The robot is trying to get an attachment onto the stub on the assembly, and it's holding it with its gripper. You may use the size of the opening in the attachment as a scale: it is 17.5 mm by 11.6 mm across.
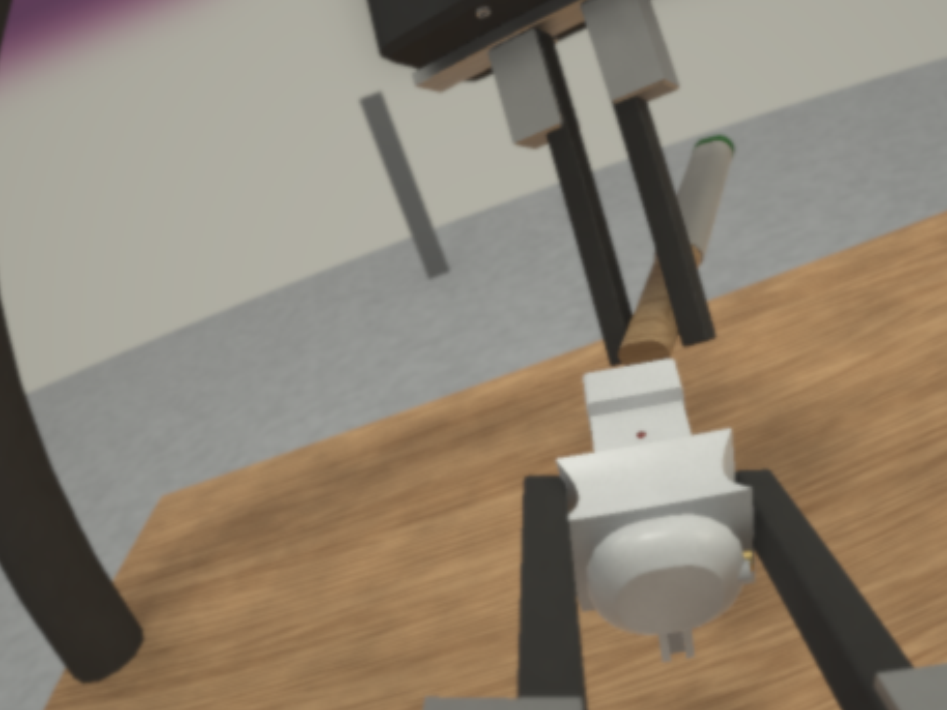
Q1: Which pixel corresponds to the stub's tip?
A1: (644, 355)

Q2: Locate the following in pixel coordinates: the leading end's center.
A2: (632, 393)

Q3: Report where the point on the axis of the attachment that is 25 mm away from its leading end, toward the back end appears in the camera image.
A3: (644, 454)

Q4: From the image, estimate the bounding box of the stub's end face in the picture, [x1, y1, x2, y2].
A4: [618, 340, 670, 370]

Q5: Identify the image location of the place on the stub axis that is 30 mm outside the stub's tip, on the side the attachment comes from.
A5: (619, 426)

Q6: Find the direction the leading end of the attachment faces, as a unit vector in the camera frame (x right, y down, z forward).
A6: [0.00, -0.49, 0.87]

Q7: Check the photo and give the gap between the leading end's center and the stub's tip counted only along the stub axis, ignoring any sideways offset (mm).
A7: 33.2

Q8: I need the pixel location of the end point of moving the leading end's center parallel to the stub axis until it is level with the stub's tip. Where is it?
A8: (660, 314)

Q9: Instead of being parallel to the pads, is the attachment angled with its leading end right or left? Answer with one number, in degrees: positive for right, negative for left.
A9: 0.0

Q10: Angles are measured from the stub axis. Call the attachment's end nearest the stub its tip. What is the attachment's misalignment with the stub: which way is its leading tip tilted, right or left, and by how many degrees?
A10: Left, 16.8 degrees

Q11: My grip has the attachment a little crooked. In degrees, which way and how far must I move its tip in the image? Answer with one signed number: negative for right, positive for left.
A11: -16.8°

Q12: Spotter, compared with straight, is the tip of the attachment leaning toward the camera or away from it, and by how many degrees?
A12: Away from the camera, 14.4°

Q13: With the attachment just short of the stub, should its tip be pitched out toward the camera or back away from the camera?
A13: Out toward the camera

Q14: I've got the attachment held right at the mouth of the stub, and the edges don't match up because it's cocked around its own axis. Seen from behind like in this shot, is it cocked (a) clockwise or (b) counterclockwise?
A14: a

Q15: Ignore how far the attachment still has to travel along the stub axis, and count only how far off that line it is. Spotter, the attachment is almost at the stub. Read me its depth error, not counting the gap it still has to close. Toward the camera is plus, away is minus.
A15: +16.9 mm

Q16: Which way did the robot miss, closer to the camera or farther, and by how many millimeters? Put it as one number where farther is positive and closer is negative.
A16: -16.9 mm

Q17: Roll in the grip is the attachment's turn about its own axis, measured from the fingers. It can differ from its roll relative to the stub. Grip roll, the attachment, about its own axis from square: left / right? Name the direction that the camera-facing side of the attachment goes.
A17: left
